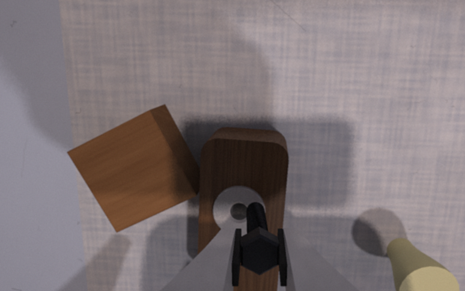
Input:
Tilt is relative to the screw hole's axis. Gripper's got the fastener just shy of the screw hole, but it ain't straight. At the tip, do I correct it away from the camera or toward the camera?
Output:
Toward

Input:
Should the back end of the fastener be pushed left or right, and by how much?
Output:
Left, 4°

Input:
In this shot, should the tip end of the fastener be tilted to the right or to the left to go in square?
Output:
It should be tilted to the right.

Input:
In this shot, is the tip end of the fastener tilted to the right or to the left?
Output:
It's tilted to the left.

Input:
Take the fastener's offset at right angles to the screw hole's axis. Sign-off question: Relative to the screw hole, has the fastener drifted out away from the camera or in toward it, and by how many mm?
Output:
In toward the camera, 5.7 mm

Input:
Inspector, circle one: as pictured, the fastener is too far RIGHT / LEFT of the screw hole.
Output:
Right
